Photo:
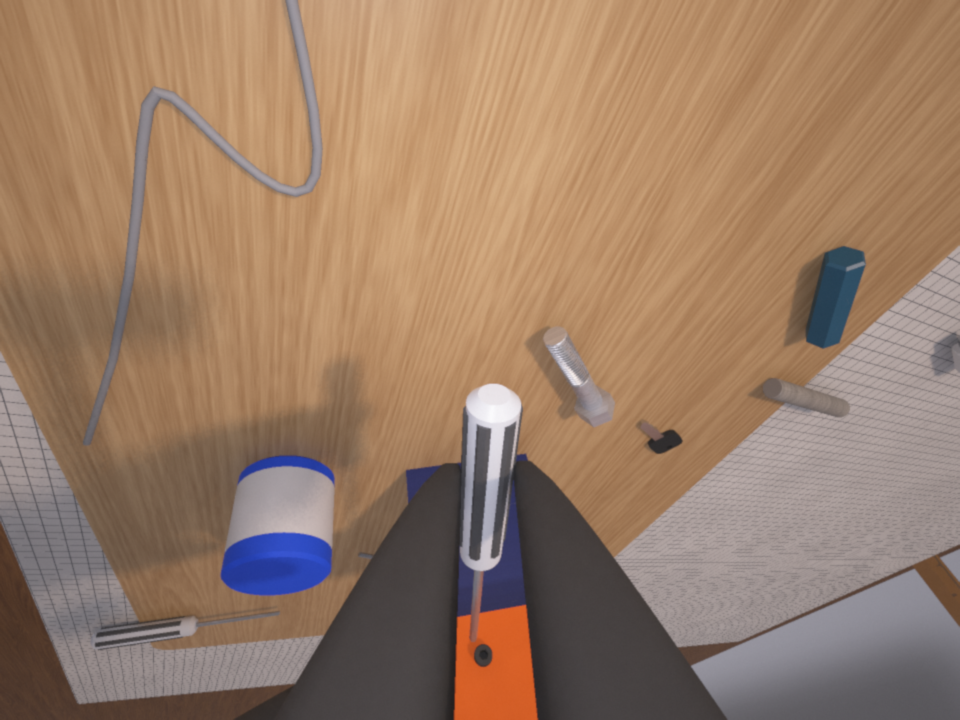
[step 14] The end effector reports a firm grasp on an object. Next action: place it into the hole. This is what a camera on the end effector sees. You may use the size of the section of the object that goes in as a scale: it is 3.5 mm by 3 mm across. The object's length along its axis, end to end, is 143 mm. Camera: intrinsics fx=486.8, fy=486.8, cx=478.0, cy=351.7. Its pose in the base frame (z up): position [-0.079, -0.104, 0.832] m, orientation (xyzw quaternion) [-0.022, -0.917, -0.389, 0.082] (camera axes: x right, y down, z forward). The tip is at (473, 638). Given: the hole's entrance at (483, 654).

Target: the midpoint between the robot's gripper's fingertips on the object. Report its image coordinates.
(487, 473)
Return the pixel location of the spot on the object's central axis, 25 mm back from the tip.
(475, 610)
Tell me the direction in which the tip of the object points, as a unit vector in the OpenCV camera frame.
[-0.05, 0.80, 0.60]
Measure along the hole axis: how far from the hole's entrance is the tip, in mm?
Unclear when looking along the axis: roughly 4 to 31 mm. A side view would help.
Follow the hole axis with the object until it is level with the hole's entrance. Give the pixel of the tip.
(472, 645)
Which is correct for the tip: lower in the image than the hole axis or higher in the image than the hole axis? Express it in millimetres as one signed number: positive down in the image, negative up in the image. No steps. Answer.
-3.5
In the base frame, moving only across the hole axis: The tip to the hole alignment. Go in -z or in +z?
+z
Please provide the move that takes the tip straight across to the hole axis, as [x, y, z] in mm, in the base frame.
[-4.2, 0.0, 4.3]
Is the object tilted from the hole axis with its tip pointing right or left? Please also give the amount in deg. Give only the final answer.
1.3° left
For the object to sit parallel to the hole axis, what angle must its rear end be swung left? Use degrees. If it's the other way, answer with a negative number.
1.3
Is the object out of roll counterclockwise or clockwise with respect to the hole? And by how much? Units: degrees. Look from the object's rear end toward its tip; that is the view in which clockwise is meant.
Unclear from this view: probably between 14.0° clockwise and 16.0° counterclockwise. I'd look again from closer, or from another side.
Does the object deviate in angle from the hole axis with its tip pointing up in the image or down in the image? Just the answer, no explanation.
down
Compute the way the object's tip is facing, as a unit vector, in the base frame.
[0.05, 0.99, 0.15]
